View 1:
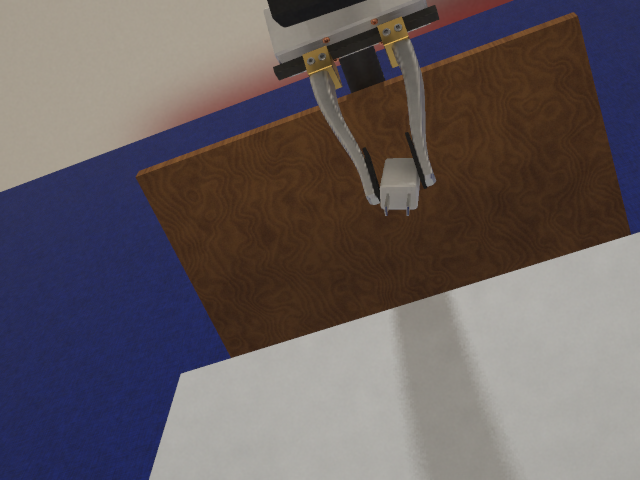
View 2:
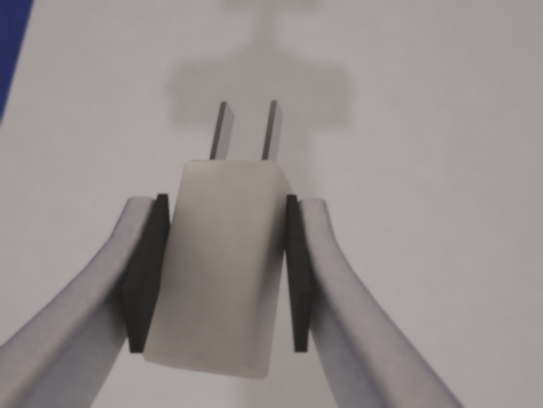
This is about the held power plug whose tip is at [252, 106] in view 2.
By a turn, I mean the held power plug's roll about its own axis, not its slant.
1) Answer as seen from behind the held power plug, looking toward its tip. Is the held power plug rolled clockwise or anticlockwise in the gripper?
anticlockwise

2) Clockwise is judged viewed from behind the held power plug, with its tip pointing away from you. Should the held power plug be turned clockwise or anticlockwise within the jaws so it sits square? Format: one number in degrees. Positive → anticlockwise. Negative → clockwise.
-16.8

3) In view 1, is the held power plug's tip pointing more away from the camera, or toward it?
toward

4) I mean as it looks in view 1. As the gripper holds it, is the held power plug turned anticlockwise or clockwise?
clockwise

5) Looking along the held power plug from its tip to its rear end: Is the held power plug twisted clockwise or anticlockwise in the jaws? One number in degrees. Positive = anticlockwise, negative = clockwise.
-16.8
